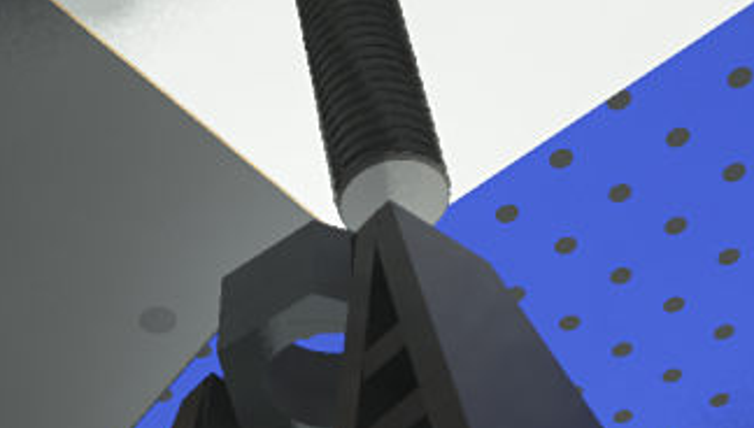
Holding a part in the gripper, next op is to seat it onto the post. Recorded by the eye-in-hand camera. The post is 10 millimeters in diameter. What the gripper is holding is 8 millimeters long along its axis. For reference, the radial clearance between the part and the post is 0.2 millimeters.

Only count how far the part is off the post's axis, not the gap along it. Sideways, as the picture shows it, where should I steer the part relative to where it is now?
Further right

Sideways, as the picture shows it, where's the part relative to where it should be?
Too far left

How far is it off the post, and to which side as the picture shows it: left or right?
6.6 mm to the left

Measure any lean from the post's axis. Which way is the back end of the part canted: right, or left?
It's canted left.

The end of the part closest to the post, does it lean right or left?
It leans right.

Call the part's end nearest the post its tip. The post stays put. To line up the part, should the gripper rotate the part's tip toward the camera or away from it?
Rotate the tip 5° toward the camera.

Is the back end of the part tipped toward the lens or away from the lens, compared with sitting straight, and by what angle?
Toward the lens, 5°

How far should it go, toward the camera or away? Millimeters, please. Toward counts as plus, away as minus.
+1.3 mm

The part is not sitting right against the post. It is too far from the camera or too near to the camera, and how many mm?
Too far from the camera, by 1.3 mm.
